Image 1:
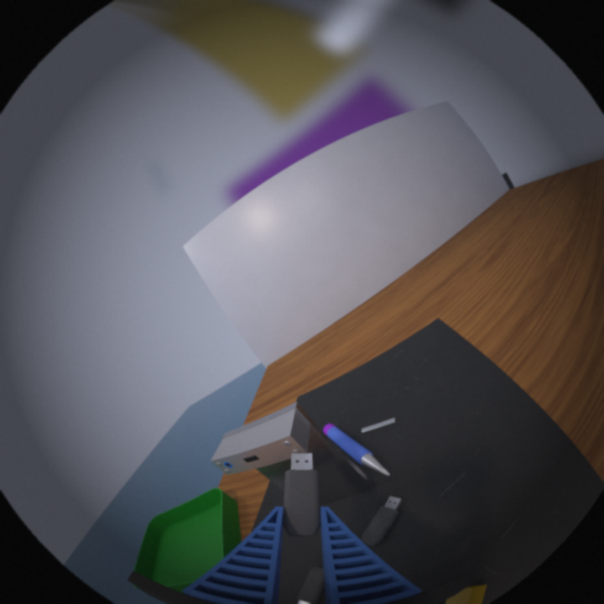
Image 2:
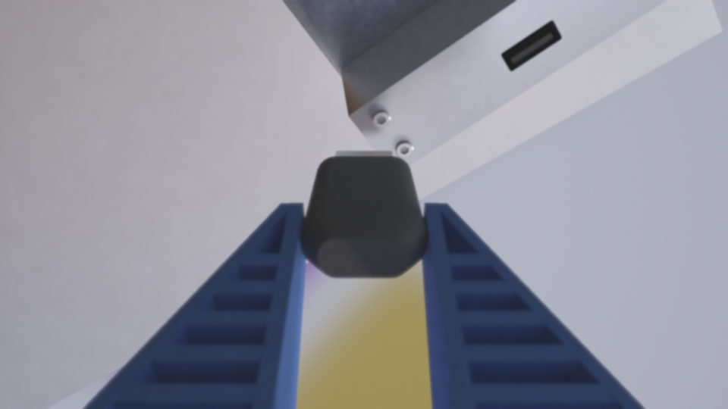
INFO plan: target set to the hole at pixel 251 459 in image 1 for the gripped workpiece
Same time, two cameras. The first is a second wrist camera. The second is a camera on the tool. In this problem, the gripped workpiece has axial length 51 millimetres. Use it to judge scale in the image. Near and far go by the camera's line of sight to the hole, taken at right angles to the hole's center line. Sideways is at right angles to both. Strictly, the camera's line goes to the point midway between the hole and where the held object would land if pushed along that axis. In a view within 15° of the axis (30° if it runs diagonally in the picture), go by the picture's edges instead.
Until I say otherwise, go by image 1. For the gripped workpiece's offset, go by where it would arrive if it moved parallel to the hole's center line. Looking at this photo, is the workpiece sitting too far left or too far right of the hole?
It's sitting too far right.
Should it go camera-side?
No.
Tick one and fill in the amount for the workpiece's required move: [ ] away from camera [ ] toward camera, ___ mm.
Away from camera, 28.6 mm
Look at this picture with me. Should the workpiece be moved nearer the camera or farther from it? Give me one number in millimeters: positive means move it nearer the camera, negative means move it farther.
-28.6 mm
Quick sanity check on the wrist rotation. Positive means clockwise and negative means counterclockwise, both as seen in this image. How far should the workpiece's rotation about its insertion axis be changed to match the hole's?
-35°
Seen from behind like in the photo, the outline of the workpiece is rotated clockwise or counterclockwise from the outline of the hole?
clockwise
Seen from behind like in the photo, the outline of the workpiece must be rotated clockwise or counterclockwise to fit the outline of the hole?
counterclockwise
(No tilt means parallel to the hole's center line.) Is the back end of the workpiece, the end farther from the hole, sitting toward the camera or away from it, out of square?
Away from it
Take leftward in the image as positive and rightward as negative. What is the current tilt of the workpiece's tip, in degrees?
8°
